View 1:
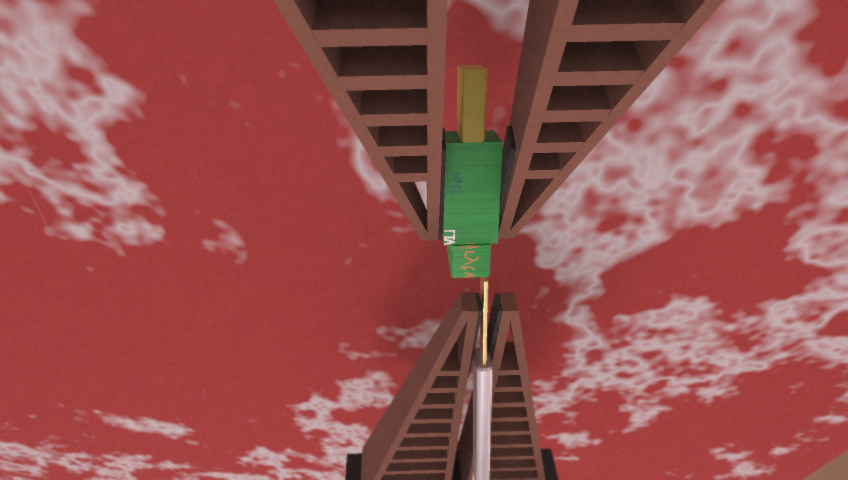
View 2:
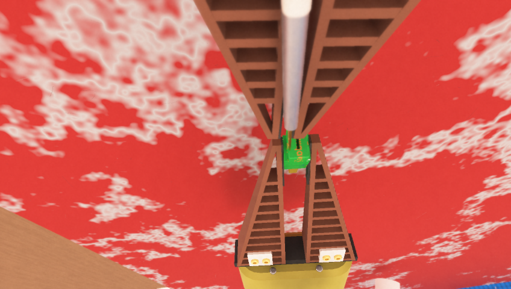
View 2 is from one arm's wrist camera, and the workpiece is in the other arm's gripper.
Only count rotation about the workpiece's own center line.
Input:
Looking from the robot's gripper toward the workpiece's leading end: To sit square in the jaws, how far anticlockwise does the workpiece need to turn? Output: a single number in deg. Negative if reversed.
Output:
0.0

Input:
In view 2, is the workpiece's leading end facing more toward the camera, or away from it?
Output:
toward
